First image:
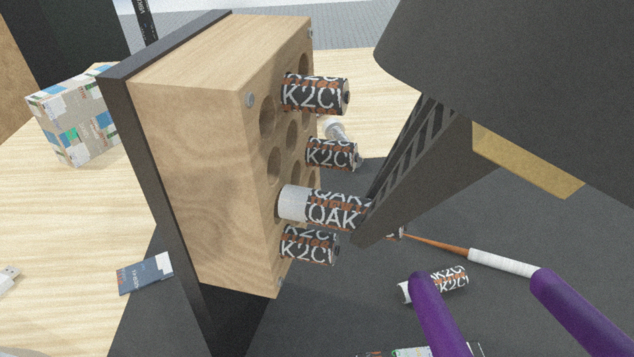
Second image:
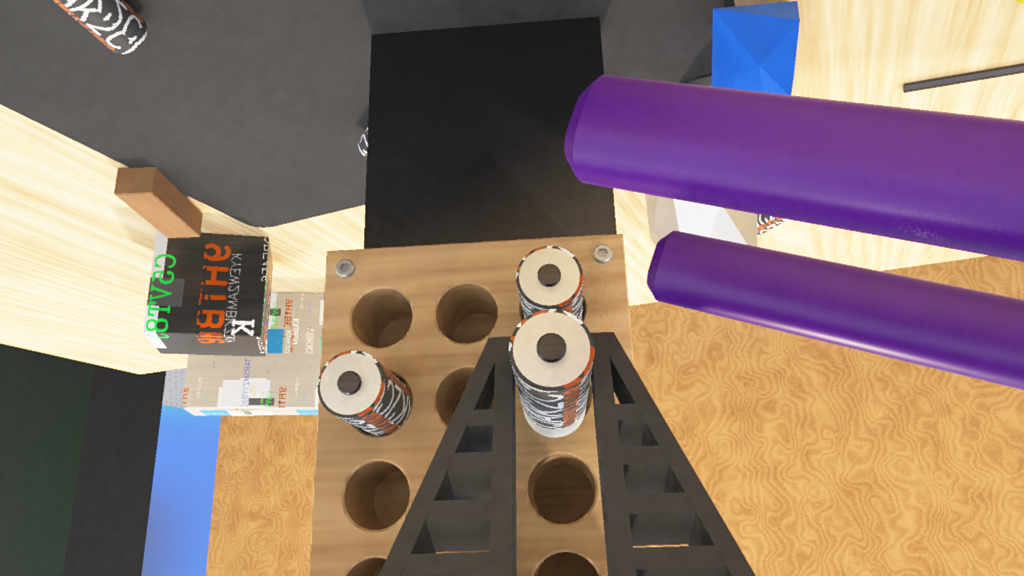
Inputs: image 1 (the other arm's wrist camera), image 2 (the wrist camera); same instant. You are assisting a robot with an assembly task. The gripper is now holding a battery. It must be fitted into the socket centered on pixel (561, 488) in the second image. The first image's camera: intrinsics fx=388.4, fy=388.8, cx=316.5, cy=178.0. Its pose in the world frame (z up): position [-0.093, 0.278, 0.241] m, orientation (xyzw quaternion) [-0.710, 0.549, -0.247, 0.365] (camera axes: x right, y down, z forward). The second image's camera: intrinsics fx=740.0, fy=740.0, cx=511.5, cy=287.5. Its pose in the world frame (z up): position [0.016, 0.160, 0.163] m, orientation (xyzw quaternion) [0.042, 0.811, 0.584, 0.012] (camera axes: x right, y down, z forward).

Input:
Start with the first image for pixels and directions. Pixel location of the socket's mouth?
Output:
[275, 166]
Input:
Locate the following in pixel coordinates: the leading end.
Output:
[283, 200]
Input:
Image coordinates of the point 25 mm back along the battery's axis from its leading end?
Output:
[341, 211]
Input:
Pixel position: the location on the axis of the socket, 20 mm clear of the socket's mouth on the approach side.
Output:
[324, 172]
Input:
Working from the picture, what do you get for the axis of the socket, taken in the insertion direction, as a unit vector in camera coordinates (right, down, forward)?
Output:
[-0.96, -0.13, 0.25]
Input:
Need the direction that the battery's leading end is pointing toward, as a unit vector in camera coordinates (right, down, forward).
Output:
[-0.96, -0.17, 0.24]
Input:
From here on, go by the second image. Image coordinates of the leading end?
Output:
[554, 406]
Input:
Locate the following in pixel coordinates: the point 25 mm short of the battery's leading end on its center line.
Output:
[553, 382]
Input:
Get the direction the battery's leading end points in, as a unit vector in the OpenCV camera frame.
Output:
[0.06, 0.34, 0.94]
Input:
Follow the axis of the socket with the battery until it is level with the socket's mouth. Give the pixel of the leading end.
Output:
[554, 407]
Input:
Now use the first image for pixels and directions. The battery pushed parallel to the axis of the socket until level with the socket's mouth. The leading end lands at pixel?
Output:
[280, 200]
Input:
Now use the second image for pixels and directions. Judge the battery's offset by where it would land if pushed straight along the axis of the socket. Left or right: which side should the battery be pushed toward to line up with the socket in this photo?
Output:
right
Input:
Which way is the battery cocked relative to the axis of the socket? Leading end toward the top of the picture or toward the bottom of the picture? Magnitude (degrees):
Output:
2 deg down
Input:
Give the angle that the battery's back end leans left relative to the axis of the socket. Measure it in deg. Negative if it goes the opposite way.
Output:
-1
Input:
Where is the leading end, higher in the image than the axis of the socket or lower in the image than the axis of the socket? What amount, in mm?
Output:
18 mm higher
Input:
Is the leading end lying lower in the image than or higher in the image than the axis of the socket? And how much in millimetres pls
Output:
18 mm higher
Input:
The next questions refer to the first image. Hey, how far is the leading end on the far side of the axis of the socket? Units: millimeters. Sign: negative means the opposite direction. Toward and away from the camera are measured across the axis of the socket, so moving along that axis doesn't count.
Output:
12
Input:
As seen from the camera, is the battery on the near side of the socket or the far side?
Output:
far
